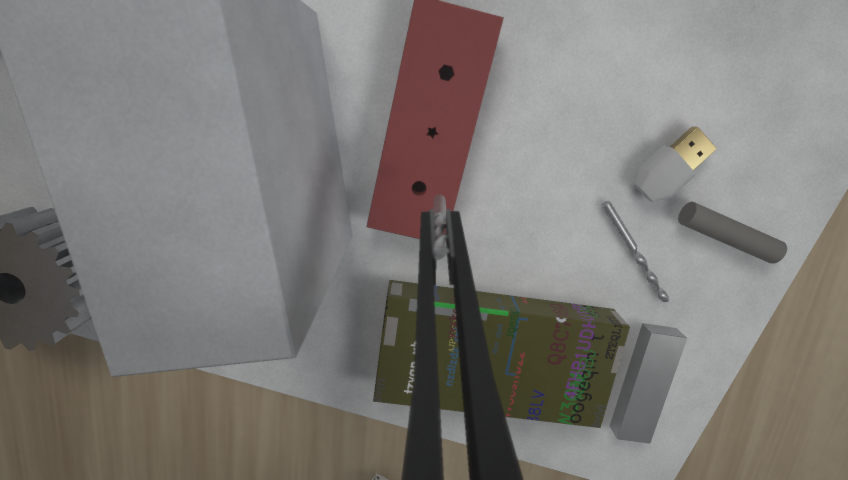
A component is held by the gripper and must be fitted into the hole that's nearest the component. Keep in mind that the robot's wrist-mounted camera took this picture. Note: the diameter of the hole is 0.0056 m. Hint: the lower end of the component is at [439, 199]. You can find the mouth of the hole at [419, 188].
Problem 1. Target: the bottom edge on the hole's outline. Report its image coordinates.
[419, 195]

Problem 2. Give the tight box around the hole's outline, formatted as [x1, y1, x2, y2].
[411, 181, 426, 195]

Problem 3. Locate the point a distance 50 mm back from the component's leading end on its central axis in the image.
[441, 250]

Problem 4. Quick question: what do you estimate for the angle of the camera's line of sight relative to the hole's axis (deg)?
11°

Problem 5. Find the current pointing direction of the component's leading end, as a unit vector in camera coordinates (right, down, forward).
[0.02, -0.32, 0.95]

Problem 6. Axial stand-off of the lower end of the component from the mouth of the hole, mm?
Unclear from nearly end-on: about 6 to 26 mm. A side view would help.

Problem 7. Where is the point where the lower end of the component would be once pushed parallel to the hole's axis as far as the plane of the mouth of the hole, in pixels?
[437, 188]

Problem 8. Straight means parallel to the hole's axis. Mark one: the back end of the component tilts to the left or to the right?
left

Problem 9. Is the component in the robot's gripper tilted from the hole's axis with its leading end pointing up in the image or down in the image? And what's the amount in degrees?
up, 2°

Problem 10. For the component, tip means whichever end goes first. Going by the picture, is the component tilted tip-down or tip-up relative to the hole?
tip-up

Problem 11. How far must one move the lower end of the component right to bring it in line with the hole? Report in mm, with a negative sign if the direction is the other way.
-7
